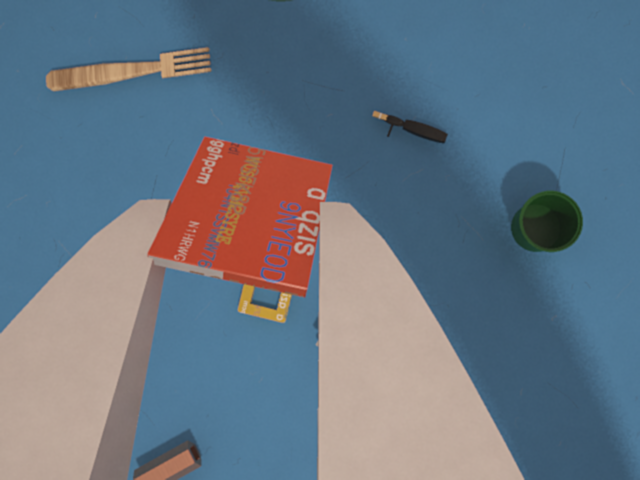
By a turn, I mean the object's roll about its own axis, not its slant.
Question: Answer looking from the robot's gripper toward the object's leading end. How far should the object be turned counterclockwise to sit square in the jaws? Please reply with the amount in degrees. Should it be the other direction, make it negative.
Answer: 9
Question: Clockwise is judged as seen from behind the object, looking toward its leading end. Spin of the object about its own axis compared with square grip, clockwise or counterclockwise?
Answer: Clockwise
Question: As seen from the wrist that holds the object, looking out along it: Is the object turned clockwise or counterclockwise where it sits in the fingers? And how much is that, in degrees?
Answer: Clockwise, 9 degrees
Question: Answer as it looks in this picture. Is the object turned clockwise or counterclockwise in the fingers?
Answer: Clockwise
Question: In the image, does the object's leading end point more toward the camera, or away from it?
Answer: Away
